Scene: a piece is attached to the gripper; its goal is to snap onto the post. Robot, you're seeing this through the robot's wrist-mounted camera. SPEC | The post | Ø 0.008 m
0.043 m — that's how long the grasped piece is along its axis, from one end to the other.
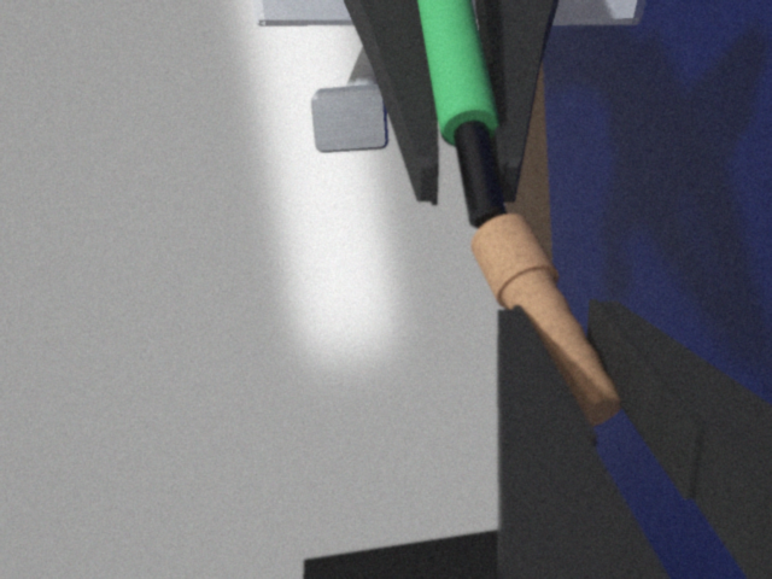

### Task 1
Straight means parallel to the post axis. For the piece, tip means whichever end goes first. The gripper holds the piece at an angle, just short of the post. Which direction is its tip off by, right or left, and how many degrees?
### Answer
Left, 13 degrees

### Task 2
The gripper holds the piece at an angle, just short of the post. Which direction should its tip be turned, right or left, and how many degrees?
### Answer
Right, 13 degrees

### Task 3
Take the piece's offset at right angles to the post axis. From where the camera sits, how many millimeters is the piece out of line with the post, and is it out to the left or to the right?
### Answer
1.7 mm, to the right

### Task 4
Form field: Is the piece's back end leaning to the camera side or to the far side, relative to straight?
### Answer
The back end leans 3° to the camera side.

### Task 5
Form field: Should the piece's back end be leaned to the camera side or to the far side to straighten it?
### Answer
The back end should be leaned 3° to the far side.

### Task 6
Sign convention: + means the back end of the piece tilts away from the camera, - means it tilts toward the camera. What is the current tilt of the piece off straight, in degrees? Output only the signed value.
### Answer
-3

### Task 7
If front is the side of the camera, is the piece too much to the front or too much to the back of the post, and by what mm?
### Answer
Too much to the back, 0.9 mm.
